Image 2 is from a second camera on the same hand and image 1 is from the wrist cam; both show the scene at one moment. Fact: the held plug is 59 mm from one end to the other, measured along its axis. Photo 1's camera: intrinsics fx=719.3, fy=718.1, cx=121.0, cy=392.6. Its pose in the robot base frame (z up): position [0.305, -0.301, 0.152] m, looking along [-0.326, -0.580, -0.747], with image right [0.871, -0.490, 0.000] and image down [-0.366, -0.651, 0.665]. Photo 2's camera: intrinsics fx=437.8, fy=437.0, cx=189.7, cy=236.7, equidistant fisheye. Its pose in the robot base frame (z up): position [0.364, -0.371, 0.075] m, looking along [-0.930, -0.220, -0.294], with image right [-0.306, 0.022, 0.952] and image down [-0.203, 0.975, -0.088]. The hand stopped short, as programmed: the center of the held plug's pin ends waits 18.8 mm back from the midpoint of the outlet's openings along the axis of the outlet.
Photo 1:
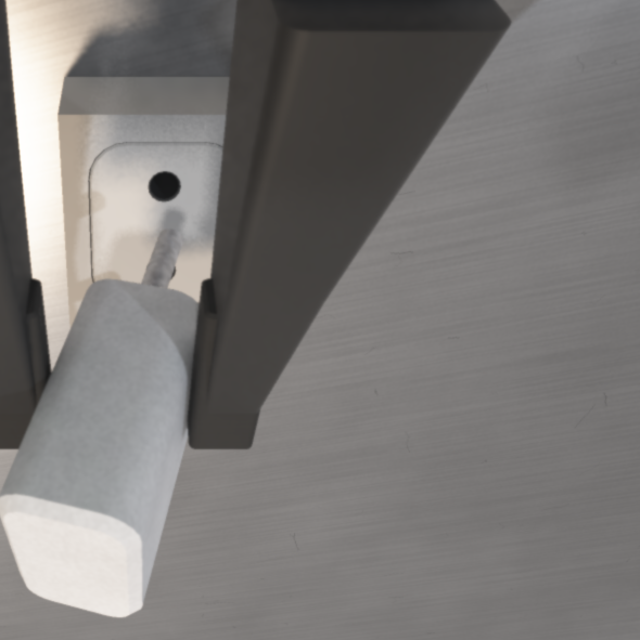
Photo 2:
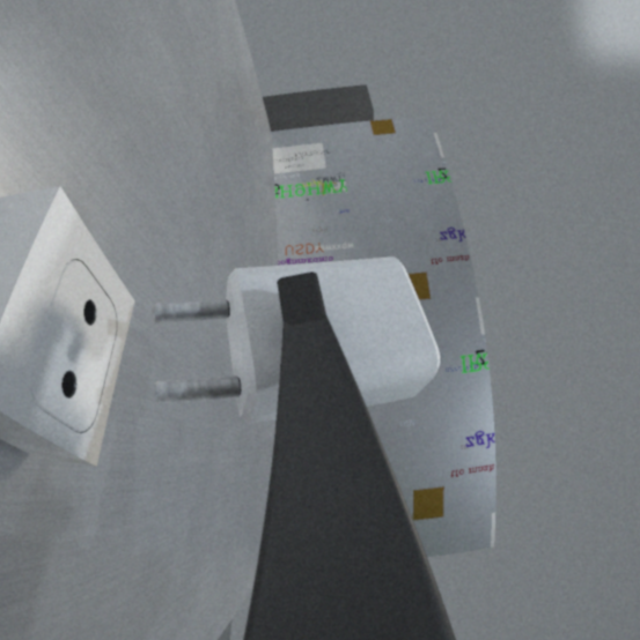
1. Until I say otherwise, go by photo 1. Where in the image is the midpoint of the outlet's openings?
(162, 230)
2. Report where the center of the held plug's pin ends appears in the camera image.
(170, 277)
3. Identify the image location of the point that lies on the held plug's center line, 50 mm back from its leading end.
(89, 515)
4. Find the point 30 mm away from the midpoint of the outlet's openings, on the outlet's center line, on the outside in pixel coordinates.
(170, 316)
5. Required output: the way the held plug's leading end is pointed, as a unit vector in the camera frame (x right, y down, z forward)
[0.27, -0.78, 0.57]
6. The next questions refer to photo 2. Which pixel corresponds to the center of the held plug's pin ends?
(153, 350)
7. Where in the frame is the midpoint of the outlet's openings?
(80, 347)
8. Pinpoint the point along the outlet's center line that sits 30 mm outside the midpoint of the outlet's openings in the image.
(206, 348)
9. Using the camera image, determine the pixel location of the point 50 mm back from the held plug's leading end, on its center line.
(376, 330)
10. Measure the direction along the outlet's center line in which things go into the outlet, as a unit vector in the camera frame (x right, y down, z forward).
[-0.95, 0.09, 0.29]
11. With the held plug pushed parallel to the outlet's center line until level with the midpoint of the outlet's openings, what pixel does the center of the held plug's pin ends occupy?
(78, 349)
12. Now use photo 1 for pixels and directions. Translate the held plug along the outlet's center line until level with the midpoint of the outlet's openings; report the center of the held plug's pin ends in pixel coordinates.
(165, 226)
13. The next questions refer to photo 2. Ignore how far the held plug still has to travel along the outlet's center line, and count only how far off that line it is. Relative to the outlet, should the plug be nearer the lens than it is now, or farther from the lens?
Farther
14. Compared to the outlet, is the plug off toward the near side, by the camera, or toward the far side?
Toward the near side, 0.9 mm.
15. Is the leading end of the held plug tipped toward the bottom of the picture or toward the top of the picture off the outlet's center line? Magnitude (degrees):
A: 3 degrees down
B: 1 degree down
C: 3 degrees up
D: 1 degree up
A
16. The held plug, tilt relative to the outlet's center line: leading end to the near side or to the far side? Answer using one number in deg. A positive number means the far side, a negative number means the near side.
-19
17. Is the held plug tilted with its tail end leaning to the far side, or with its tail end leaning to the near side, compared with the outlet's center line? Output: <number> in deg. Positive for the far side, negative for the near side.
19
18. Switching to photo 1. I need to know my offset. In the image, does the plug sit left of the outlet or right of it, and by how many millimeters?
Right of it, 0.6 mm
